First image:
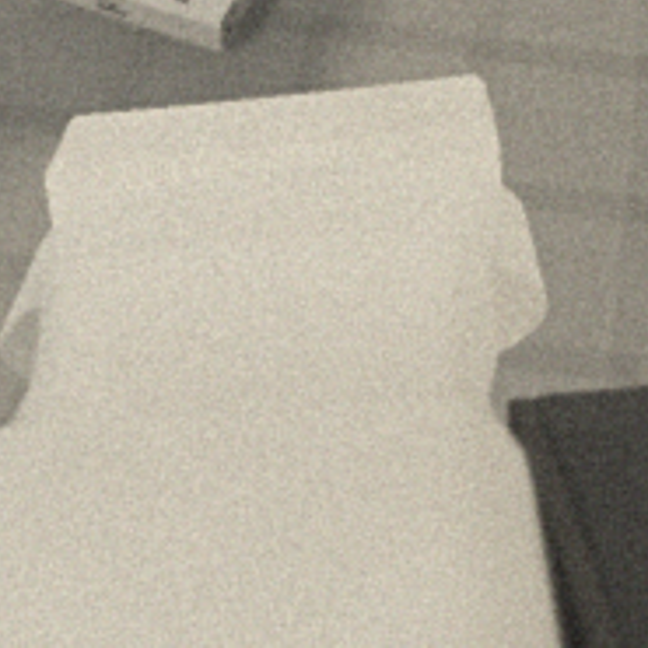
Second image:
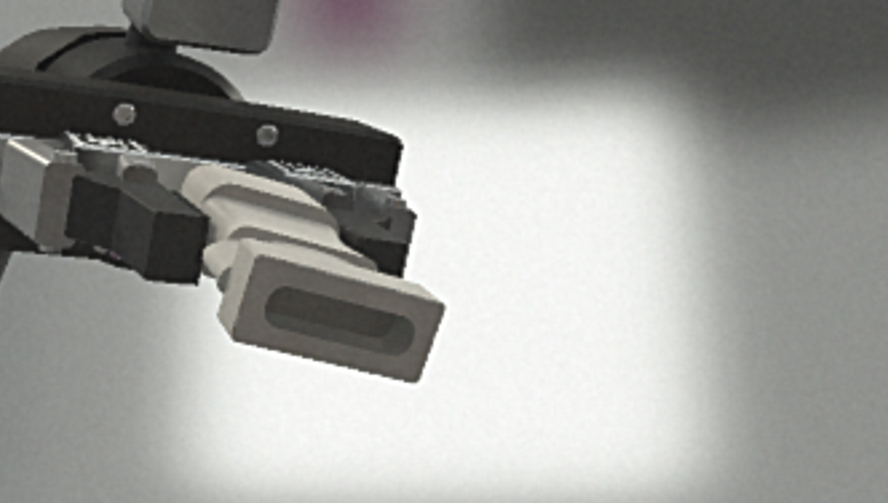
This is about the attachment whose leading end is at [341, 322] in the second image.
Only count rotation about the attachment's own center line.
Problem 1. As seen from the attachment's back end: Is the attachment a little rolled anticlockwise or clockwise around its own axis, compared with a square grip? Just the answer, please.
anticlockwise
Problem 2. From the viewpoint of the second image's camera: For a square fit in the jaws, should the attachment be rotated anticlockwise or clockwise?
anticlockwise
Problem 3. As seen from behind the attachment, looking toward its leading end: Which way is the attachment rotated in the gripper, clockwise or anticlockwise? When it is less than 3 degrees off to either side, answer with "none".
anticlockwise
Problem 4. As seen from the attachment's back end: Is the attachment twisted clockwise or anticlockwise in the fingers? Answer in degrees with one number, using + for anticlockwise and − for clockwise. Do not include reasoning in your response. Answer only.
7
